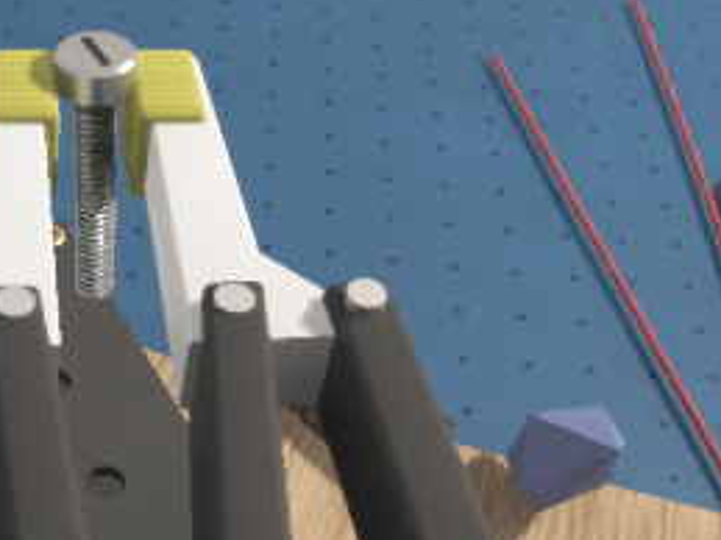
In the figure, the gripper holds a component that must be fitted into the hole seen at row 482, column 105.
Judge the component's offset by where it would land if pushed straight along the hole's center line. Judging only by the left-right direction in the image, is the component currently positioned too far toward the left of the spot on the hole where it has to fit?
Yes
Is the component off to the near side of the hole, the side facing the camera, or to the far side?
far
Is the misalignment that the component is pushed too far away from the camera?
Yes
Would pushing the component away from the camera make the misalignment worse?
Yes
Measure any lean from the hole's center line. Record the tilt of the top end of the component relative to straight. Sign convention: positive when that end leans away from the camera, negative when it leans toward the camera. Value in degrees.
2.3°
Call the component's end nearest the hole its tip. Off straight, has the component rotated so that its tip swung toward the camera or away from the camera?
Toward the camera
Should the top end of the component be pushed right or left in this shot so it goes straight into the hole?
Right.
